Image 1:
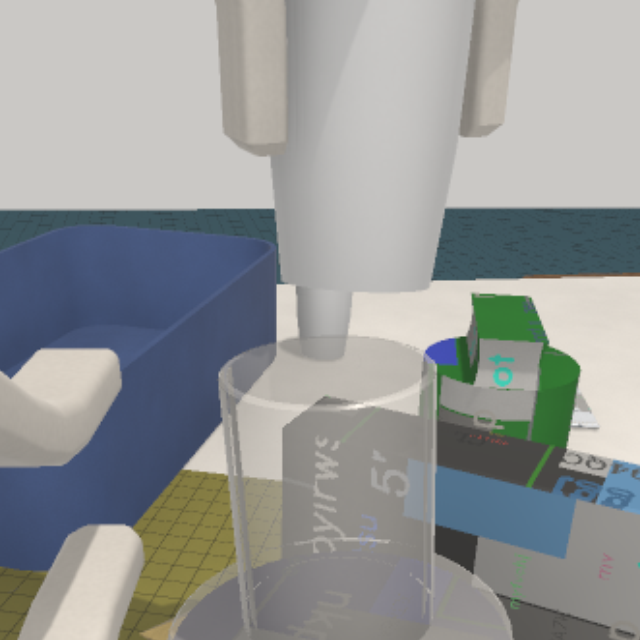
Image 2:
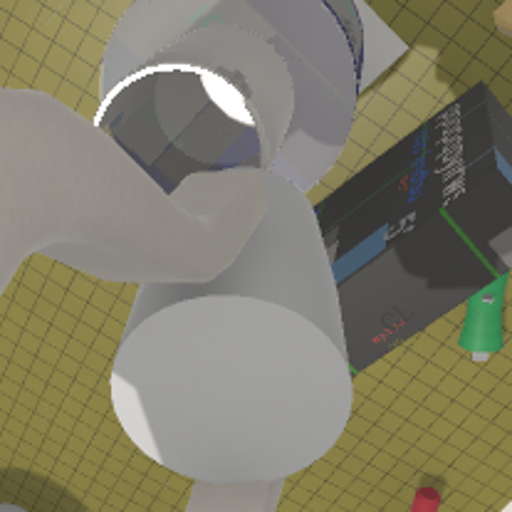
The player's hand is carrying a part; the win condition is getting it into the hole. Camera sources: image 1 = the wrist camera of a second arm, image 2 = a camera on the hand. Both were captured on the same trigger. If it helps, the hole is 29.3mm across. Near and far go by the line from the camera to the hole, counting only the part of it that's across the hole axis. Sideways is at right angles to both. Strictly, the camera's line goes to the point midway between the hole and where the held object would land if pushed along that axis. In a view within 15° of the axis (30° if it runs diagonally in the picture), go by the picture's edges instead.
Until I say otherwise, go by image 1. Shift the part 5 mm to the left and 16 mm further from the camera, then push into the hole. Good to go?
No. That move goes the wrong way. Swing the part's rear end 5 degrees to the left and 7 degrees nearer to the camera, pivoting on its leading end. Shift the part 5 mm to the left and 16 mm nearer to the camera. Then push it straight in.
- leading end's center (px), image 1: [355, 283]
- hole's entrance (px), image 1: [327, 367]
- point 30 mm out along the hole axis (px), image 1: [317, 148]
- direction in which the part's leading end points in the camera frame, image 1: [-0.05, 0.95, 0.32]
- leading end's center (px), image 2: [246, 232]
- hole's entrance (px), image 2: [176, 155]
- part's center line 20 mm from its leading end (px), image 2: [239, 301]
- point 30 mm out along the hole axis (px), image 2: [127, 219]
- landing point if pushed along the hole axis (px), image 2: [253, 215]
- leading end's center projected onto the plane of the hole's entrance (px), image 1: [356, 333]
